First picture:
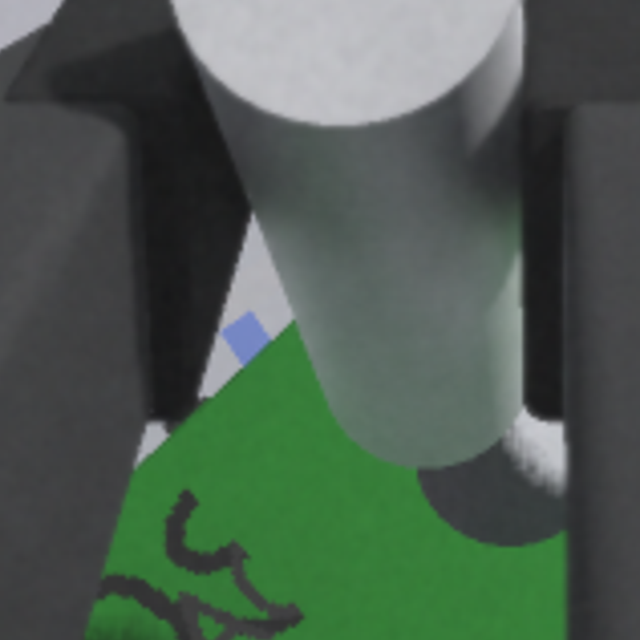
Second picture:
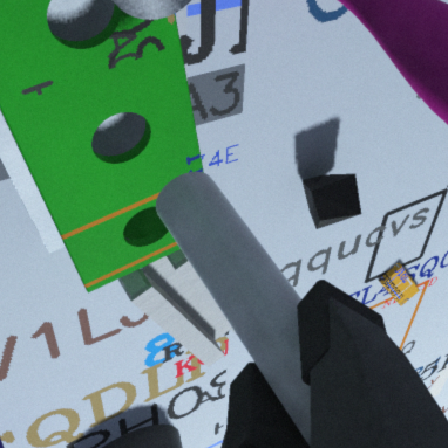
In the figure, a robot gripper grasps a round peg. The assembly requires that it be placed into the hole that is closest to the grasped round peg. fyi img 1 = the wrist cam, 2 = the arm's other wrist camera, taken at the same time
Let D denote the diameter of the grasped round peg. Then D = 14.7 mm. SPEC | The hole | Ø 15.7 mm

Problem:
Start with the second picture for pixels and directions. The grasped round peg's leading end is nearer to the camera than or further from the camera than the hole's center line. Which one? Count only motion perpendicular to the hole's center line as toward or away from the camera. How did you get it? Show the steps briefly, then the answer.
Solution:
Leading end at [185, 197], hole at [122, 138]
Gap along the axis ≈ 29.5 mm
Pushed straight in, it lands at [132, 123]
Its miss has a component of 7.2 px nearer to the camera
Scale that way ≈ 3.06 px/mm
Offset = 7.2 / 3.06 = 2.4 mm
=> Nearer
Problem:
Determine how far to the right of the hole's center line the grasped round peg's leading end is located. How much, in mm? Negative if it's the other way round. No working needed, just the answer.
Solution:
4.3
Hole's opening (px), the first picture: [511, 447]
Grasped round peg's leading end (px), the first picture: [427, 362]
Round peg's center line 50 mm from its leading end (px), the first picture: [382, 142]
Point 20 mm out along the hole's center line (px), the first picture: [502, 394]
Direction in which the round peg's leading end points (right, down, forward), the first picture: [0.00, 0.36, 0.93]
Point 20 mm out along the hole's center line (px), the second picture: [156, 187]
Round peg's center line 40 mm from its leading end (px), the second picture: [275, 325]
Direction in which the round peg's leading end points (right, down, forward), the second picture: [-0.54, -0.68, 0.49]
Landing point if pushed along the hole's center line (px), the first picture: [449, 445]
